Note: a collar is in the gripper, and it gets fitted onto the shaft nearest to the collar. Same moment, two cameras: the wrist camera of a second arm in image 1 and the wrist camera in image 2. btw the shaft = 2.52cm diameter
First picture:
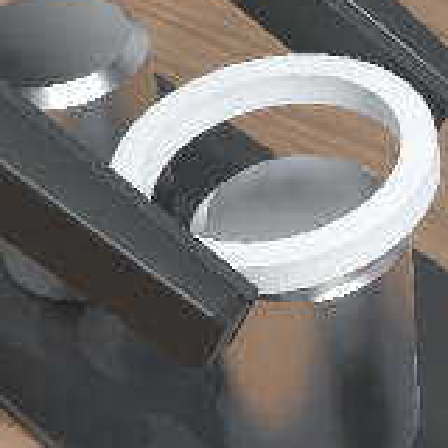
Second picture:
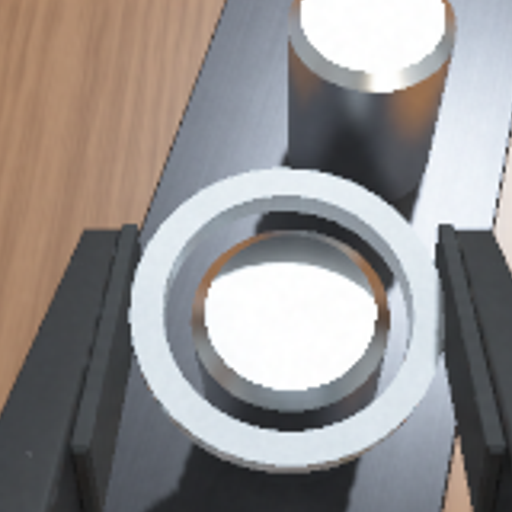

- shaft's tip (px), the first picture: (298, 213)
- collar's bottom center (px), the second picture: (286, 320)
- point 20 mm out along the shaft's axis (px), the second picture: (291, 230)
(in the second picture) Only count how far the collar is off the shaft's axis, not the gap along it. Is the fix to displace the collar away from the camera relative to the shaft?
Yes
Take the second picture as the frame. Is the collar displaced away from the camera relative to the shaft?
No
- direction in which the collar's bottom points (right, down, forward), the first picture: [0.12, 0.70, 0.70]
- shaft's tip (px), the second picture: (290, 309)
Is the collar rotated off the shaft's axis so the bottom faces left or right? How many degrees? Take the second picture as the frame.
3° left
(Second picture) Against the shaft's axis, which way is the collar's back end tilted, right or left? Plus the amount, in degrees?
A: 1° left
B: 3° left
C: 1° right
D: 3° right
D
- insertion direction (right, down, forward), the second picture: [0.00, 0.47, 0.88]
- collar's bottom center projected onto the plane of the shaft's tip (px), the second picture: (286, 330)
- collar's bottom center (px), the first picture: (278, 183)
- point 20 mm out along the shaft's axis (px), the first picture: (283, 69)
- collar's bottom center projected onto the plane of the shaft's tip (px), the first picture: (281, 203)
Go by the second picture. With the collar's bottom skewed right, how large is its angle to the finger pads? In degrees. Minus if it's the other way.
-3
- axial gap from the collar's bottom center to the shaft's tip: 3 mm
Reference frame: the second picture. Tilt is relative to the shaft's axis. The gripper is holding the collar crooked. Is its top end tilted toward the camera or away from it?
toward
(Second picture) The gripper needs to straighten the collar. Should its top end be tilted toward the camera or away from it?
away
